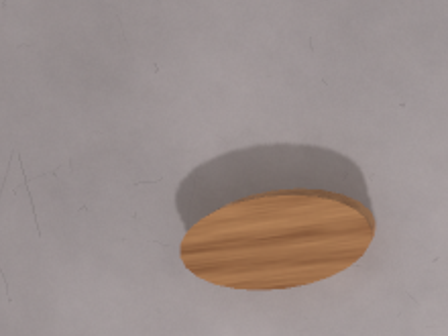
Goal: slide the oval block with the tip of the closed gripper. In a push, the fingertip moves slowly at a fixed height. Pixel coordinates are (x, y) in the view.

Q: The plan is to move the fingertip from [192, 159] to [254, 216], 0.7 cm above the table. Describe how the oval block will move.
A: It slides along with almost no turn.
